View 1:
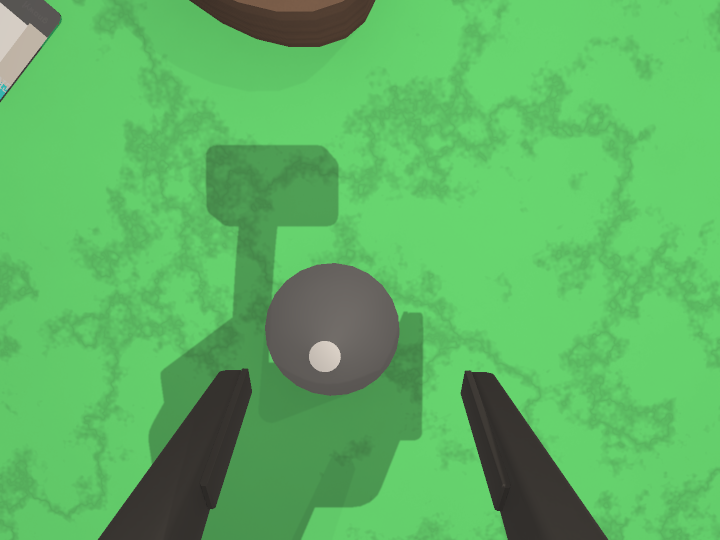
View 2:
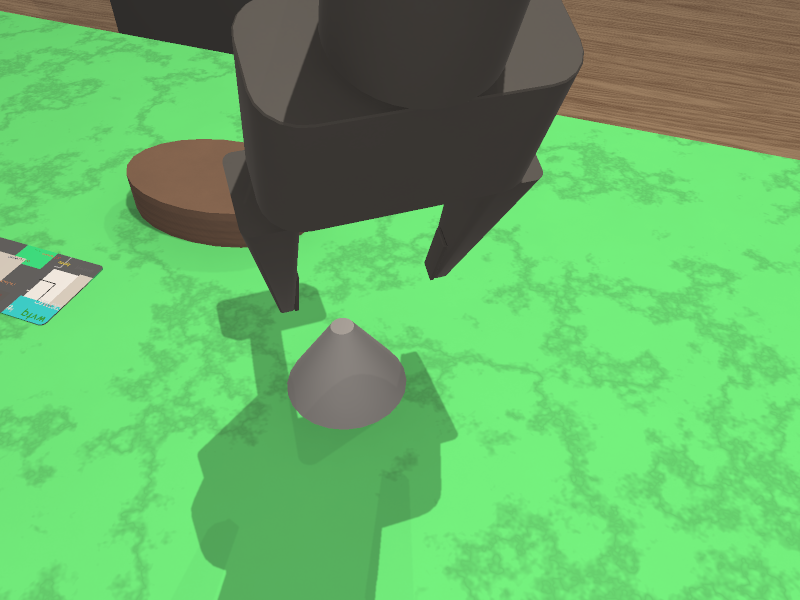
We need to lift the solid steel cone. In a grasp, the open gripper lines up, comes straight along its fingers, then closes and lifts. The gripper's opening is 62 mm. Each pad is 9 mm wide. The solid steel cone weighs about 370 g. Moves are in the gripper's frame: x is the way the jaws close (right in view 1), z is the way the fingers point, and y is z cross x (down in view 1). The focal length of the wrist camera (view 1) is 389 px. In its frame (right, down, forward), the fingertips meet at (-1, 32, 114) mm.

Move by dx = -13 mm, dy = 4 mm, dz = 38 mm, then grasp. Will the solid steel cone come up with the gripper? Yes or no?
No

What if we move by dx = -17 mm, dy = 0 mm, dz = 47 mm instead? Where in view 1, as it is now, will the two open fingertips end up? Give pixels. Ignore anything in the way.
(237, 292) and (393, 293)

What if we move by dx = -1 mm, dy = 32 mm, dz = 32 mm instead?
(276, 378) and (429, 380)

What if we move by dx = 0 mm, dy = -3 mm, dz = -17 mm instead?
(232, 418) and (479, 420)

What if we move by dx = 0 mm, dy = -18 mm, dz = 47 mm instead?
(275, 252) and (440, 254)

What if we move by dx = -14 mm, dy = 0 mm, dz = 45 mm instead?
(243, 294) and (400, 296)

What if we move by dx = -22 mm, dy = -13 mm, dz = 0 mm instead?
(165, 345) and (389, 346)
